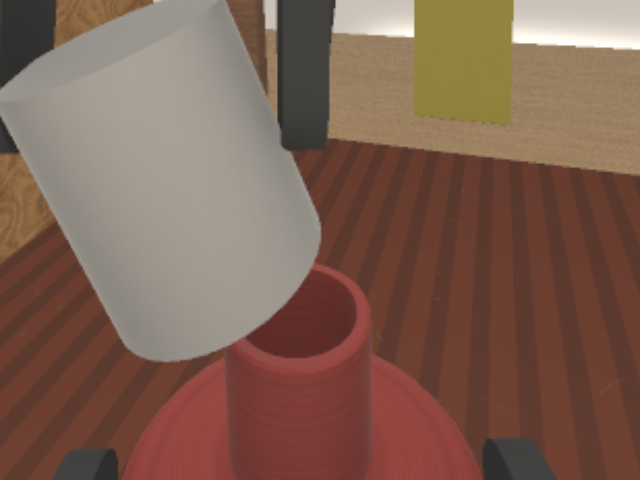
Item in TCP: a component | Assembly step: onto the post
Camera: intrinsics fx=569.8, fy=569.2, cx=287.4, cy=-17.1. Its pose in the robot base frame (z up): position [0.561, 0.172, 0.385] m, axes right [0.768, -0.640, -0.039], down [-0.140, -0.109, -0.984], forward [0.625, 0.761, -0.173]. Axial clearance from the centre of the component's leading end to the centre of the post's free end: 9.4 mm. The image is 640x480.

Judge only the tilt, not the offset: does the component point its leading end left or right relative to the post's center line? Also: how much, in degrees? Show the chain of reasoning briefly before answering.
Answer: Leading end at [221, 265]
30 mm back along its center line: [113, 41]
If it were straight, that would be at [208, 19]
The difference has a component of 95.8 px left
At about 9.29 px/mm, that's 95.8 / 9.29 = 10.3 mm
Its back end leans asin(10.3 / 30) = 20° that way, so its leading end points right
So: Right, 20 degrees
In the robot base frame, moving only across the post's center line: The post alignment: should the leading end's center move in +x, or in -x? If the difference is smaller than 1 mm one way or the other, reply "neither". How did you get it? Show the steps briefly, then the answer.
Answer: Move right ≈ 9.1 mm, along [0.81, -0.58, -0.01]
Move away from the camera ≈ 3.3 mm, along [0.58, 0.81, 0.00]
x: 9.1 × 0.81 + 3.3 × 0.58 = 9.3 mm
So: +x
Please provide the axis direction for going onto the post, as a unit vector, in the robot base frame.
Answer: [-0.01, 0.01, -1.00]
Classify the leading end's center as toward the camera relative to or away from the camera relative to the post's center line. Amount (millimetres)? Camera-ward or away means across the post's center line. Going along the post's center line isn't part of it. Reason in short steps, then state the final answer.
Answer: Leading end at [221, 265], post at [296, 308]
Gap along the axis ≈ 9.4 mm
Pushed straight on, it lands at [224, 334]
Its miss has a component of 20.2 px toward the camera
Scale that way ≈ 6.03 px/mm
Offset = 20.2 / 6.03 = 3.3 mm
So: Toward, 3.3 mm
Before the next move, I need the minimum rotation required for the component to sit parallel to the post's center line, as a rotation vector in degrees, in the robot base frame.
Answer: [11, 17, 0]
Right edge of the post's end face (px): [369, 302]
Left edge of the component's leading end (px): [121, 305]
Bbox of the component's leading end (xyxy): [119, 194, 321, 363]
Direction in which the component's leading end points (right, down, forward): [0.37, 0.91, 0.20]
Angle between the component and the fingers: 28 degrees
